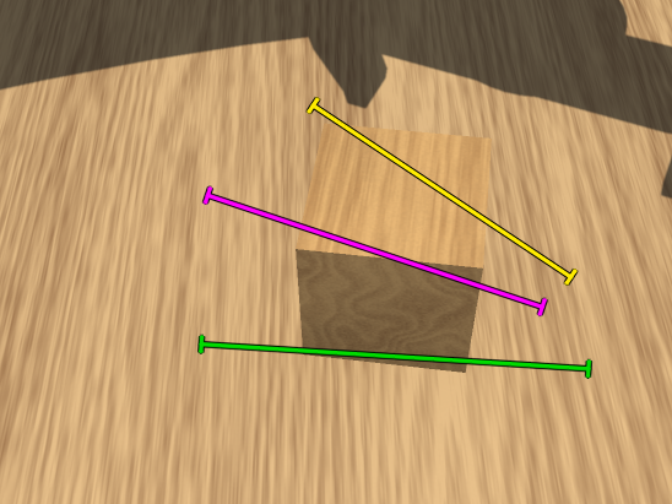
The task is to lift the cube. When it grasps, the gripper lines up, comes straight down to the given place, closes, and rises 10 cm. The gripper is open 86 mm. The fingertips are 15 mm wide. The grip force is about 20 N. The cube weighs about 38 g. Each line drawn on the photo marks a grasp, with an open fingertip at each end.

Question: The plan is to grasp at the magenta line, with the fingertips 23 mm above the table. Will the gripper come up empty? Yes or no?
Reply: No
